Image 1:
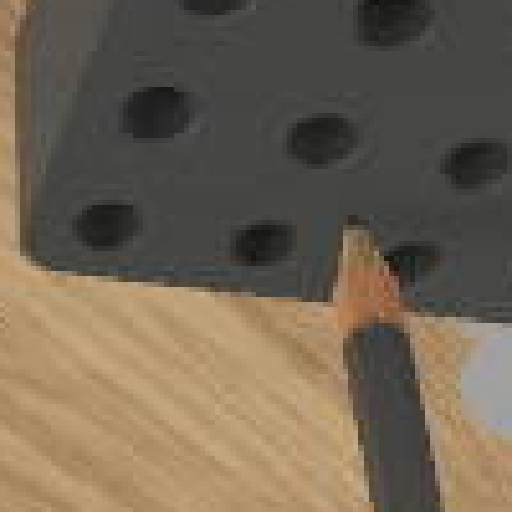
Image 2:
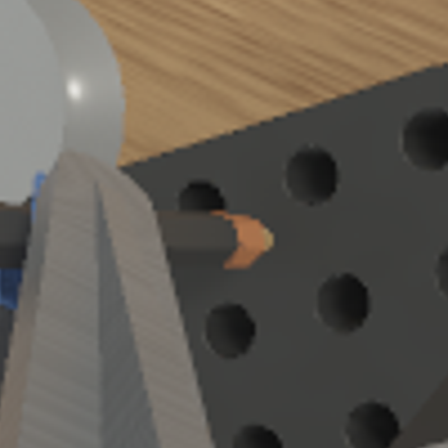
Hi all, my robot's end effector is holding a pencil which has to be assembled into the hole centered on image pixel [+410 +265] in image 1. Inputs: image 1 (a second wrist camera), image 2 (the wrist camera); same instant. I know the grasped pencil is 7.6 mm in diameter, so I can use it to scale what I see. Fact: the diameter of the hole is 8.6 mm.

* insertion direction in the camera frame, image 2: [0.56, 0.10, 0.82]
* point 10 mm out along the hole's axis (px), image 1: (424, 331)
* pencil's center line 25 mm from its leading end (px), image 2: (183, 239)
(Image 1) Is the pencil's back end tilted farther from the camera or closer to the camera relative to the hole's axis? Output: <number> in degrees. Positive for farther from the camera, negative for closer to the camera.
+5
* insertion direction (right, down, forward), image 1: [-0.18, -0.82, 0.54]
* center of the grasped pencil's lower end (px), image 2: (275, 240)
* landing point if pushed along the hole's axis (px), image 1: (351, 214)
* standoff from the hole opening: 0.02 cm
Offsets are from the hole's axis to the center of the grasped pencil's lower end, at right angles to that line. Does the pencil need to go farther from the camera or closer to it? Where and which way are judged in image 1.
Farther from the camera, by 12.4 mm.
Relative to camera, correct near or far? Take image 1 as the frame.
Far
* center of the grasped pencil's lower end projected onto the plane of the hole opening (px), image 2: (275, 240)
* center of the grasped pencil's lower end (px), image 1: (351, 216)
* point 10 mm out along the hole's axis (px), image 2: (166, 211)
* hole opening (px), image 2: (199, 208)
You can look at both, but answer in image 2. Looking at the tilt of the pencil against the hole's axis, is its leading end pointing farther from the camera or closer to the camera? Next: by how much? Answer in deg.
3° closer
